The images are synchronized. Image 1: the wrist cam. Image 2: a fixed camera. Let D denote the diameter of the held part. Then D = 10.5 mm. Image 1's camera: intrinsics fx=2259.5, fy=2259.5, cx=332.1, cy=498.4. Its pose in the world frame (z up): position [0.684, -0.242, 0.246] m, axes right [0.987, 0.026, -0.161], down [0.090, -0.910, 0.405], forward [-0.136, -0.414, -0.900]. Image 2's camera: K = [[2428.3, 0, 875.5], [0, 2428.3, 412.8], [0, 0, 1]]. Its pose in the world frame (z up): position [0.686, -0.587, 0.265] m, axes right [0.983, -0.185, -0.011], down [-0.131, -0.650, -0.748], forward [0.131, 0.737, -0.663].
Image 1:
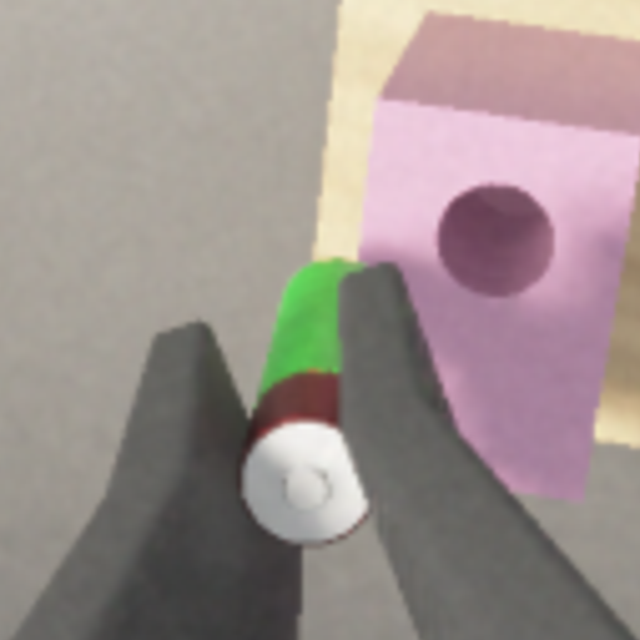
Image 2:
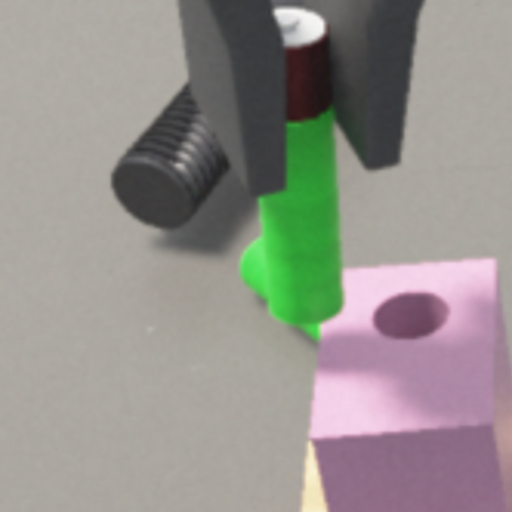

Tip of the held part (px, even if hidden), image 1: (337, 311)
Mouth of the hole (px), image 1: (495, 240)
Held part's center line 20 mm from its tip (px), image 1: (325, 380)
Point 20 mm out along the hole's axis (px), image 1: (473, 311)
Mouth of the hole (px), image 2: (411, 315)
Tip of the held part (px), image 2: (307, 306)
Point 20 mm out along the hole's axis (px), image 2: (391, 203)
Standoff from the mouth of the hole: 0.80 cm
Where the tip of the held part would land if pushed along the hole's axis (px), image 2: (316, 350)
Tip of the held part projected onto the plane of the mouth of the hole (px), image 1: (351, 283)
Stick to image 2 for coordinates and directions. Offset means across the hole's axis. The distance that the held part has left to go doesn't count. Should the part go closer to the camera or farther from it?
Farther
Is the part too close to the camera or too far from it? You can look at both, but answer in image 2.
Too close
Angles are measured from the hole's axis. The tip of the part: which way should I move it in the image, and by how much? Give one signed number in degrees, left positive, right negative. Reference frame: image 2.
-6°
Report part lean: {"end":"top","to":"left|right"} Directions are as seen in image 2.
{"end":"top","to":"right"}
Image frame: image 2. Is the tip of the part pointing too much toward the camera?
Yes
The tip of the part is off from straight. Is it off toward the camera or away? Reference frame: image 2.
toward
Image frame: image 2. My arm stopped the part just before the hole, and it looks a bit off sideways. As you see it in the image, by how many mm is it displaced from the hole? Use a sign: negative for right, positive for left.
+13.9 mm
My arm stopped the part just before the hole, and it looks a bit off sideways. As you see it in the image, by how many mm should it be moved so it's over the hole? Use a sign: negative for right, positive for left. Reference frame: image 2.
-13.9 mm
